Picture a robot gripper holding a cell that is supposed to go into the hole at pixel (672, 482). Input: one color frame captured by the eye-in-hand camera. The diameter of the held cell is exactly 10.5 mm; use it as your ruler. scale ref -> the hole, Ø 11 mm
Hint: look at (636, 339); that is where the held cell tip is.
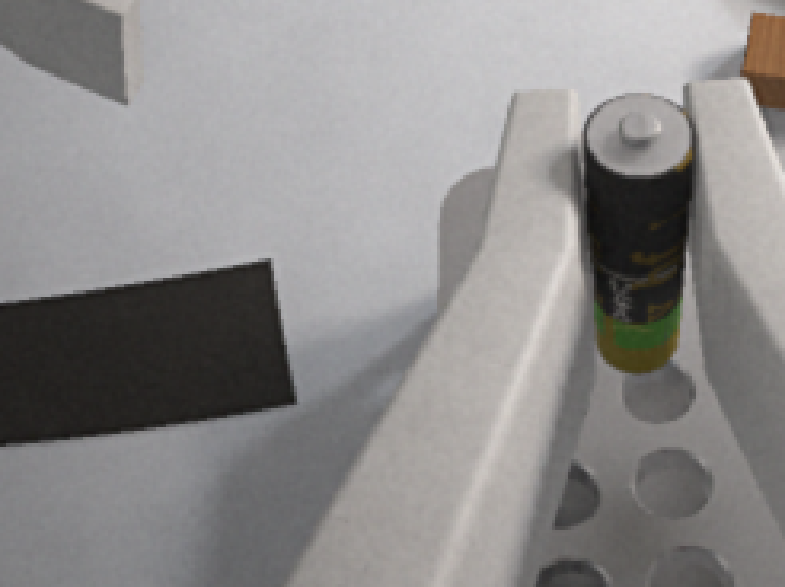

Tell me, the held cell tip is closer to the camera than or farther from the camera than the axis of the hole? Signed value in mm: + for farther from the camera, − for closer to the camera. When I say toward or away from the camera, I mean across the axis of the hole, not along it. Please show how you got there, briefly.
Leading end at (636, 339), hole at (672, 482)
Gap along the axis ≈ 30.1 mm
Pushed straight in, it lands at (635, 431)
Its miss has a component of 49.5 px farther from the camera
Scale that way ≈ 5.82 px/mm
Offset = 49.5 / 5.82 = 8.5 mm
Final answer: 8.5
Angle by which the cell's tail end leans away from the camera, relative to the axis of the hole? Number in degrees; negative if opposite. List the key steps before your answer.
If it were straight, the cell would be seen about 29° from end-on
It's seen about 25° from end-on
Its tail end leans 29 - 25 = 4° closer to the camera, so its leading end points farther from the camera
Final answer: -4
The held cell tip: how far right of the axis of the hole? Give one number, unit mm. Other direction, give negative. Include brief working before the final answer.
Leading end at (636, 339), hole at (672, 482)
Gap along the axis ≈ 30.1 mm
Pushed straight in, it lands at (635, 431)
Its miss has a component of 40.2 px left
Scale that way ≈ 6.76 px/mm
Offset = 40.2 / 6.76 = 5.9 mm
Final answer: -5.9
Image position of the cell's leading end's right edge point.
(676, 341)
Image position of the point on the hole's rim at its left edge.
(634, 480)
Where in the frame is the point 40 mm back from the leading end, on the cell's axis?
(639, 159)
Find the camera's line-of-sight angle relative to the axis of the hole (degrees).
21 deg
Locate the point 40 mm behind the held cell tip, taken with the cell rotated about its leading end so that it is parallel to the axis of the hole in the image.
(641, 136)
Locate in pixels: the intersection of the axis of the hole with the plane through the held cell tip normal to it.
(681, 399)
